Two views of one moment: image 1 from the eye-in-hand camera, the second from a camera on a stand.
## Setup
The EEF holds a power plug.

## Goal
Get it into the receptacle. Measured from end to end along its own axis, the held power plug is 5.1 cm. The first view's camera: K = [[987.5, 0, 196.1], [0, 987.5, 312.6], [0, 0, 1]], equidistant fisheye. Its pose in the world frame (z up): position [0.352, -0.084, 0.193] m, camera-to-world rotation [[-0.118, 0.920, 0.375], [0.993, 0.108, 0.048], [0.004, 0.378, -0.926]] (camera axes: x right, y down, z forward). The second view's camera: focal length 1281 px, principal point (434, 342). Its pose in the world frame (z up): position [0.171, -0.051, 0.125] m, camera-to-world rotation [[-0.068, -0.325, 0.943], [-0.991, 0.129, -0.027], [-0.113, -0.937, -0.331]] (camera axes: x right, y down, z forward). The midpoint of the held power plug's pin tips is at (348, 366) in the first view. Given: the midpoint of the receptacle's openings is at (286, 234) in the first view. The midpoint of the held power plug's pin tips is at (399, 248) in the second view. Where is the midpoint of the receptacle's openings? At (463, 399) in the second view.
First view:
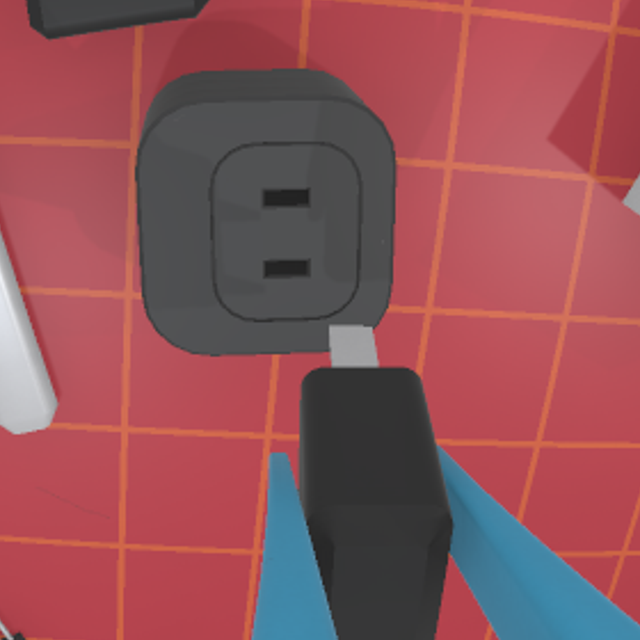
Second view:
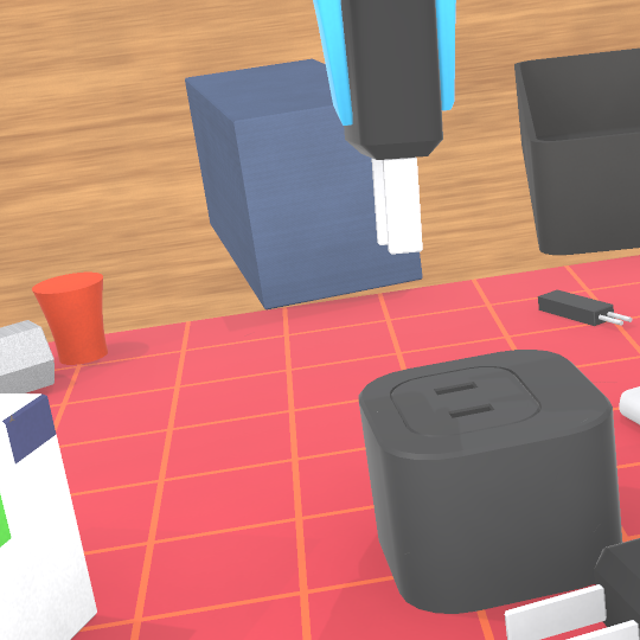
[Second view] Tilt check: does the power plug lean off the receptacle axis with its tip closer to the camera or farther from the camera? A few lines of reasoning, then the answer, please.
Tip at (399, 248)
30 mm back along its center line: (389, 90)
If it were straight, that would be at (379, 93)
The difference has a component of 2.6 px farther from the camera
At about 0.77 px/mm, that's 2.6 / 0.77 = 3.4 mm
Its back end leans asin(3.4 / 30) = 7° that way, so its tip points closer to the camera
So: closer
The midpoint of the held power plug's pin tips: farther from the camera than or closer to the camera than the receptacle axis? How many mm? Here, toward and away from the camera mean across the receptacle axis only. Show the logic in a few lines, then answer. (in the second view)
The second view: tip at (399, 248), receptacle at (463, 399)
The first view: tip at (348, 366), receptacle at (286, 234)
Let g be the gap along the axis, d the offset away from the second view's camera, and s the offset to the right in the second view
s ≈ -8.7 mm
In the second view it looks 30.5 mm out along the axis: 0.93 g + 0.37 d + 0.01 s = 30.5
In the first view it looks 21.5 mm out along the axis: 0.32 g + 0.85 d - 0.41 s = 21.5
Solving: g = 28.8 mm, d = 10.3 mm
So: farther, 10.3 mm
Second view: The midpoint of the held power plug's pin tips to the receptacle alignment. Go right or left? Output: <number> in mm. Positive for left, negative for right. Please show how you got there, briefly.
Tip at (399, 248), receptacle at (463, 399)
Gap along the axis ≈ 28.7 mm
Pushed straight in, it lands at (417, 385)
Its miss has a component of 44.2 px left
Scale that way ≈ 5.07 px/mm
Offset = 44.2 / 5.07 = 8.7 mm
So: -8.7
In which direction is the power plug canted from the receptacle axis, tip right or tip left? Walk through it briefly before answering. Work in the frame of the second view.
Tip at (399, 248)
30 mm back along its center line: (389, 90)
If it were straight, that would be at (379, 93)
The difference has a component of 9.3 px right
At about 5.34 px/mm, that's 9.3 / 5.34 = 1.7 mm
Its back end leans asin(1.7 / 30) = 3° that way, so its tip points left
So: left
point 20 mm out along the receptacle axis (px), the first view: (298, 273)
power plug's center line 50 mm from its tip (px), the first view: (374, 605)
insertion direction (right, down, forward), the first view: [0.00, -0.38, 0.93]
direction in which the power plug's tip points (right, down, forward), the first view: [0.07, -0.47, 0.88]
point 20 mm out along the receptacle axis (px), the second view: (452, 301)
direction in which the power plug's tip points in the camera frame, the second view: [0.06, 0.97, 0.22]
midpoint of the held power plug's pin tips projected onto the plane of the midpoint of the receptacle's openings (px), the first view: (324, 296)
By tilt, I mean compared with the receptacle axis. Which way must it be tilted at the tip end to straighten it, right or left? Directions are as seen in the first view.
left
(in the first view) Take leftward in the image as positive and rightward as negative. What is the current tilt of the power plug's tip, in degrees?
-6°
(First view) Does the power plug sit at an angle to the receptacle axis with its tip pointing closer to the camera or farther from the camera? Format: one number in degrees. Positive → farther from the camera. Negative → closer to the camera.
-4
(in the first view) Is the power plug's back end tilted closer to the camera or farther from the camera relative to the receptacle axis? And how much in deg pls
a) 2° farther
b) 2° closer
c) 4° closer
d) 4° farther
d
